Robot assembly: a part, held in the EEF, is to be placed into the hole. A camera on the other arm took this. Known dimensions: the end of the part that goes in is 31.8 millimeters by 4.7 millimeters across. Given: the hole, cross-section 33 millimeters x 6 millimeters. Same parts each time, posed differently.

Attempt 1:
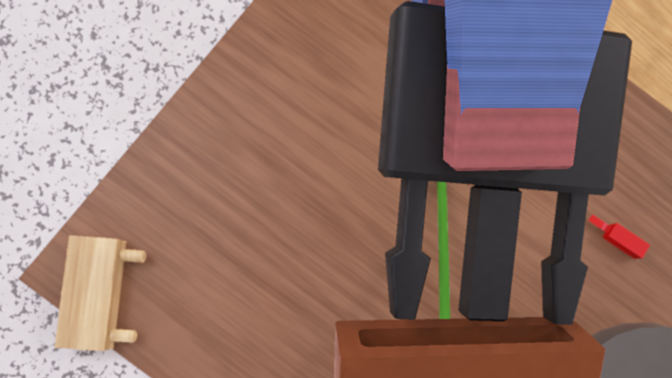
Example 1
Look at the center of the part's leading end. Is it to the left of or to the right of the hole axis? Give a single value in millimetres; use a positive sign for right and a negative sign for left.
2.0
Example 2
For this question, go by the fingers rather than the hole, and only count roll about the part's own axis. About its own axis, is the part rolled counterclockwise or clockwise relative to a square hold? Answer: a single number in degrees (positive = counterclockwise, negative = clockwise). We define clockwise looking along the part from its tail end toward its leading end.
1.2
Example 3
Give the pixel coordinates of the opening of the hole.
(467, 335)
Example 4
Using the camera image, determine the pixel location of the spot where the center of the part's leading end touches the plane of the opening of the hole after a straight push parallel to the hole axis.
(480, 330)
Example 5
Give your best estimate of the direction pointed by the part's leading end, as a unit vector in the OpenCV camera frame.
[-0.08, 0.99, 0.12]

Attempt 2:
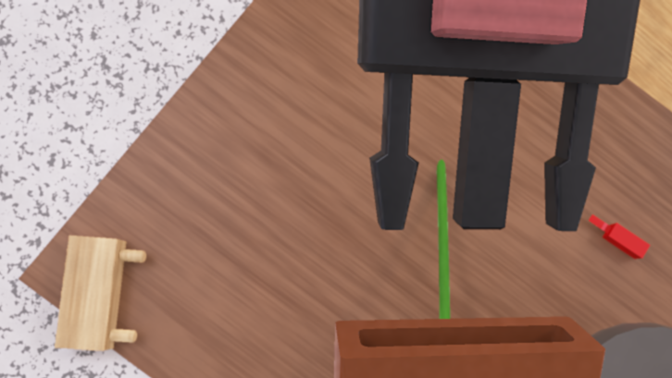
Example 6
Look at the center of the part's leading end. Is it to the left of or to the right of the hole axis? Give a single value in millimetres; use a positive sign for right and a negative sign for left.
0.0
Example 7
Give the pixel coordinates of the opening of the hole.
(467, 335)
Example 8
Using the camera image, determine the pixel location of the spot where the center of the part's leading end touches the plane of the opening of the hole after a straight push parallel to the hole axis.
(467, 335)
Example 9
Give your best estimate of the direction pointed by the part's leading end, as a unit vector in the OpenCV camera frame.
[-0.05, 0.96, 0.29]

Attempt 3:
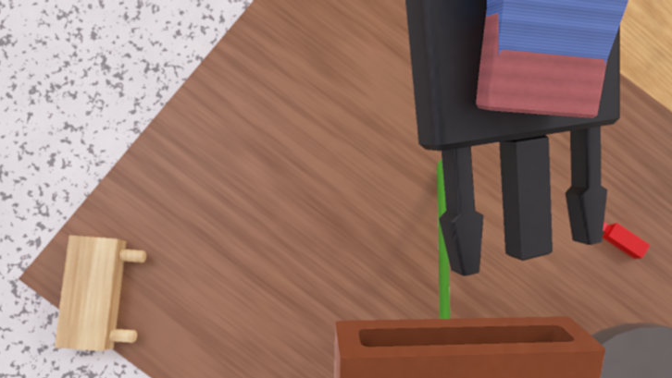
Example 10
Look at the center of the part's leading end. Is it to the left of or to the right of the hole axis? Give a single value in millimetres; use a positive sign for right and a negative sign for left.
8.3
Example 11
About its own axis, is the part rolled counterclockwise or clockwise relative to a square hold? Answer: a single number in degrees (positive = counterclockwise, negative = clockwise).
14.6
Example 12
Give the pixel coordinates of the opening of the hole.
(467, 335)
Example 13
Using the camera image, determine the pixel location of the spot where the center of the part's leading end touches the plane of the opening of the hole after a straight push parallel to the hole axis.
(522, 302)
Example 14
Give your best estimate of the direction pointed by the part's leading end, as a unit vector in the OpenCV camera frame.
[0.11, 0.96, 0.26]

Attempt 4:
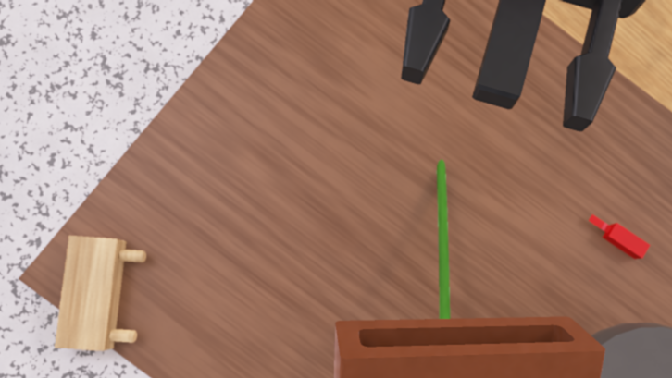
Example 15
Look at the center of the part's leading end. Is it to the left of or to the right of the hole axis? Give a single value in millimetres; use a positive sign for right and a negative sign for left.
0.6
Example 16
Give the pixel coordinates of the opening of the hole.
(467, 335)
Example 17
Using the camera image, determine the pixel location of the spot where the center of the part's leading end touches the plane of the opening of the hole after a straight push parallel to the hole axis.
(472, 315)
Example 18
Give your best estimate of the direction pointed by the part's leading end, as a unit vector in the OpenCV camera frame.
[-0.28, 0.95, -0.15]

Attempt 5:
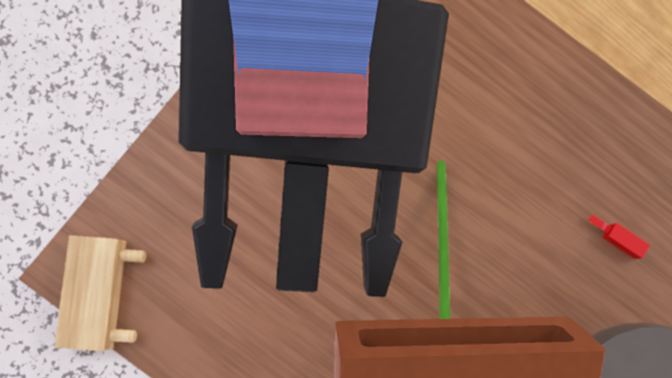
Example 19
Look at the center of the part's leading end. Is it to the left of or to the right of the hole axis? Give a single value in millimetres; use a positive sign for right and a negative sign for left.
-26.9
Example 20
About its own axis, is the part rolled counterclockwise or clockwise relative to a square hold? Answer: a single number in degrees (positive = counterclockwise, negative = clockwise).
-1.1
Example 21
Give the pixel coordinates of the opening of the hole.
(467, 335)
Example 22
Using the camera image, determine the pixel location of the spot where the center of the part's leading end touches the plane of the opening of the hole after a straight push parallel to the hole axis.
(296, 312)
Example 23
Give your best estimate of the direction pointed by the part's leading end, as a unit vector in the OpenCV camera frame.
[-0.12, 0.95, 0.28]

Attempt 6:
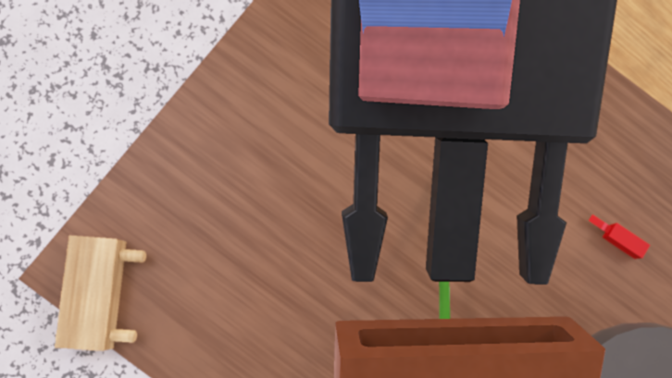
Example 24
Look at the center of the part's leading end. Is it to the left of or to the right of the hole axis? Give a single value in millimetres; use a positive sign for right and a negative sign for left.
-3.4
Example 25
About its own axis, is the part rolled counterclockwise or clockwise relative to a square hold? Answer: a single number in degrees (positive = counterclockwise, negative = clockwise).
23.4
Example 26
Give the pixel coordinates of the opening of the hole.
(467, 335)
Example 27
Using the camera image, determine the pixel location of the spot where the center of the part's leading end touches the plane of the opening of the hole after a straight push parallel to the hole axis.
(444, 336)
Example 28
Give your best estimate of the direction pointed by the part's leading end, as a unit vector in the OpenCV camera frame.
[-0.05, 0.96, 0.29]

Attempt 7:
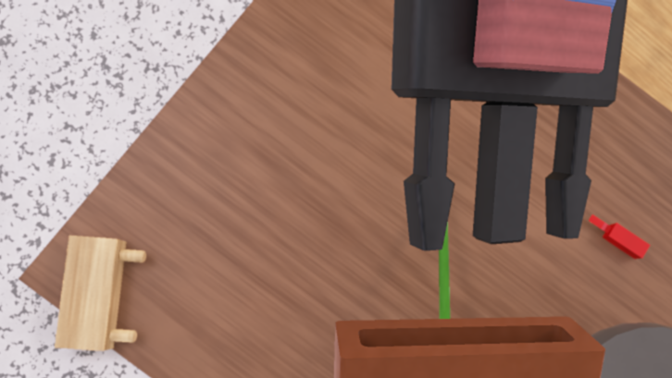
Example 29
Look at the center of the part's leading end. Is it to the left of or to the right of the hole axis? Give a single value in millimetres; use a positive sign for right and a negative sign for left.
3.2
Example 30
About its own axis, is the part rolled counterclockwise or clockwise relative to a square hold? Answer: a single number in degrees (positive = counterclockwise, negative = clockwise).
0.0
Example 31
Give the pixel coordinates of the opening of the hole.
(467, 335)
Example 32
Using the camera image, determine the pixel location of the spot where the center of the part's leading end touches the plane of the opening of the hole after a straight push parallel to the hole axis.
(489, 325)
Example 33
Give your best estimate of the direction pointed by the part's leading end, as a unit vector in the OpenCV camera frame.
[-0.03, 0.97, 0.23]

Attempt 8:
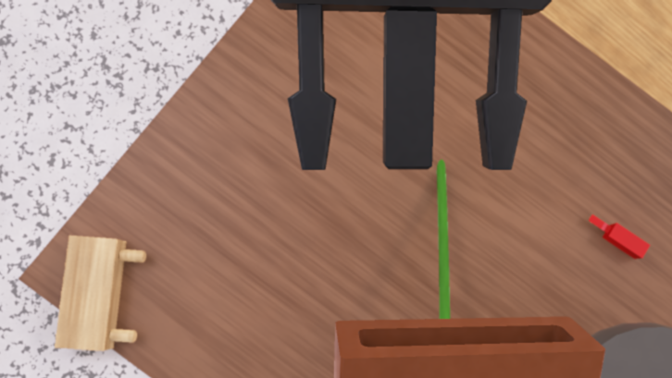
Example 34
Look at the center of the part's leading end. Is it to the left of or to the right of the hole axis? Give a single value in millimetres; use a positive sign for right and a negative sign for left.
-10.6
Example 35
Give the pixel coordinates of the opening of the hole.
(467, 335)
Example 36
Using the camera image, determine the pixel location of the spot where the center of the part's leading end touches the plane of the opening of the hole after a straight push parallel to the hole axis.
(397, 333)
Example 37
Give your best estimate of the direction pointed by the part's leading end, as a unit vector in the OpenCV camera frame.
[-0.01, 0.97, 0.26]
